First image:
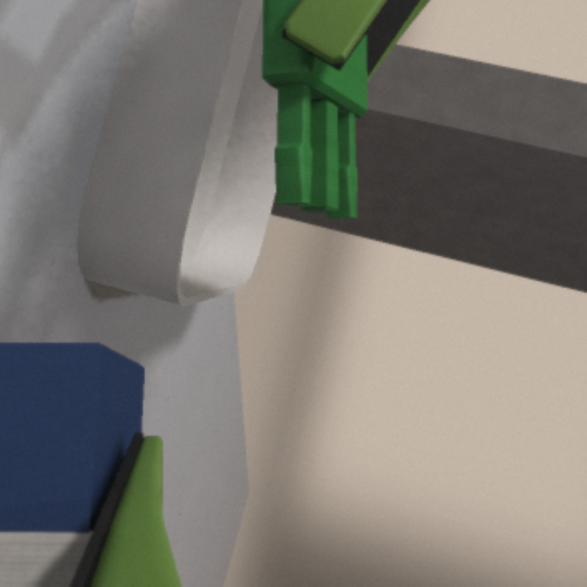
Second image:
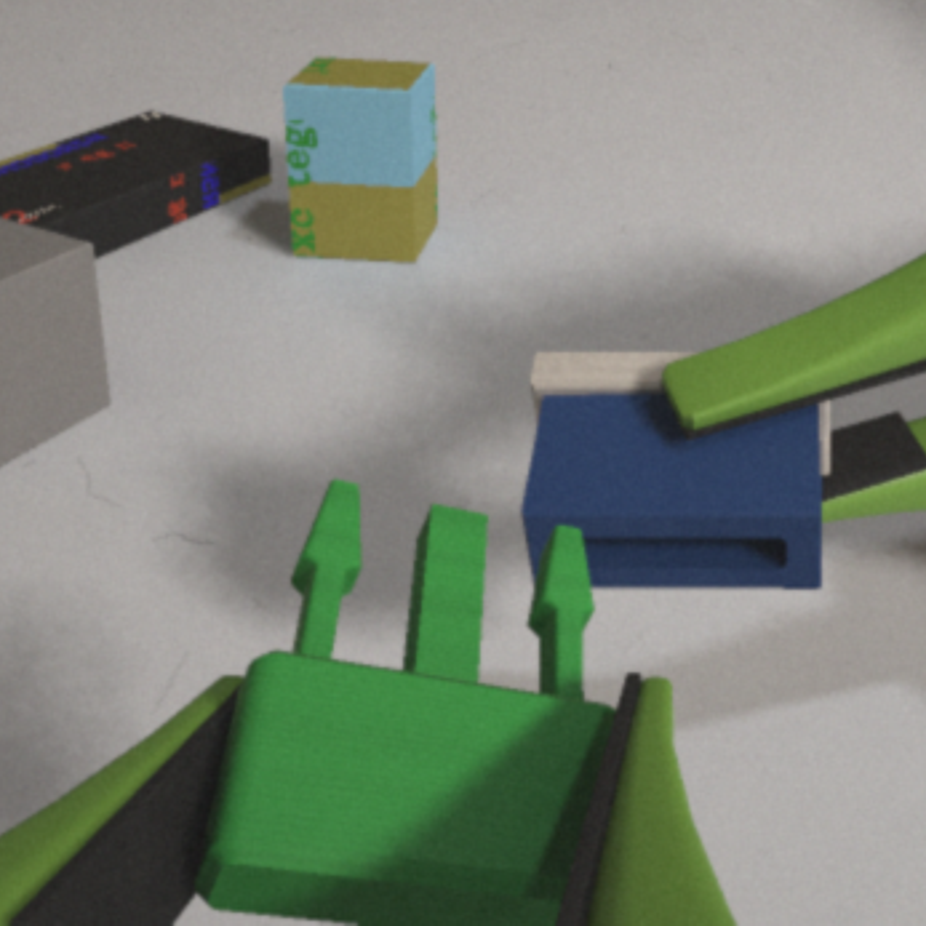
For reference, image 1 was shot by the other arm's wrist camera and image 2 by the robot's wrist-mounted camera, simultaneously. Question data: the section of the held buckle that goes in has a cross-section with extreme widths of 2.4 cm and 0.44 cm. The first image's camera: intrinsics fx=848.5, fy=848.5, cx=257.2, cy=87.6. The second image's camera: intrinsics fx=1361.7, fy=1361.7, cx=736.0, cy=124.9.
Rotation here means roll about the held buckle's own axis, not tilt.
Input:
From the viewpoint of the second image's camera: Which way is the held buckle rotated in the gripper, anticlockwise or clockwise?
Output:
Clockwise
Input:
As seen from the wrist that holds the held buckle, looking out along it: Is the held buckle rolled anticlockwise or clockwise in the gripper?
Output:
Clockwise
